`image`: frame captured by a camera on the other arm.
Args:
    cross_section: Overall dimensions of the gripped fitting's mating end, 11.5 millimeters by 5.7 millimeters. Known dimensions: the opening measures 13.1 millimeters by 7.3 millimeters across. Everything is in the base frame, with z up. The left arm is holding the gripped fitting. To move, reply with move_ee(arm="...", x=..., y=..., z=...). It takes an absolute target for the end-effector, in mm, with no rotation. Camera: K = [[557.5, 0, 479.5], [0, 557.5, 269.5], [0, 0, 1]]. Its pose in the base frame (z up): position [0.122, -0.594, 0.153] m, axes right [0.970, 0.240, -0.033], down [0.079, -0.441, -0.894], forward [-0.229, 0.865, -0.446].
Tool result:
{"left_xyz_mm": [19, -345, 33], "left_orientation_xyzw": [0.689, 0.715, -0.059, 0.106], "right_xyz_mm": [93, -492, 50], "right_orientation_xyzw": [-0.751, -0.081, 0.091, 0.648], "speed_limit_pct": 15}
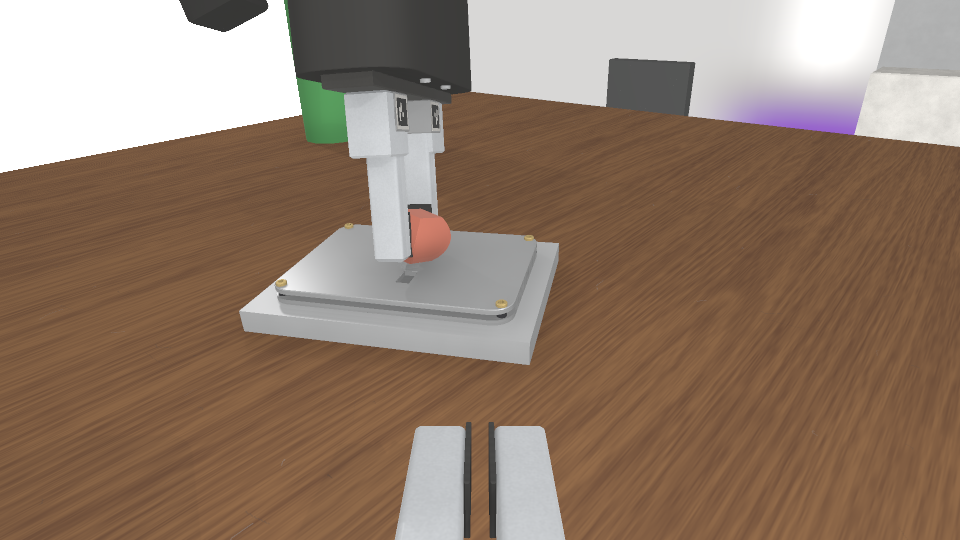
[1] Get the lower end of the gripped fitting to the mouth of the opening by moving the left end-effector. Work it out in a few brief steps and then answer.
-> Now at [19, -345, 33]
Move by [1, -4, -3]
x: 19 + 1 = 20
y: -345 - 4 = -349
z: 33 - 3 = 30
So: move_ee(arm="left", x=20, y=-349, z=30)
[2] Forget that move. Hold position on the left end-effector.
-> move_ee(arm="left", x=19, y=-345, z=33)
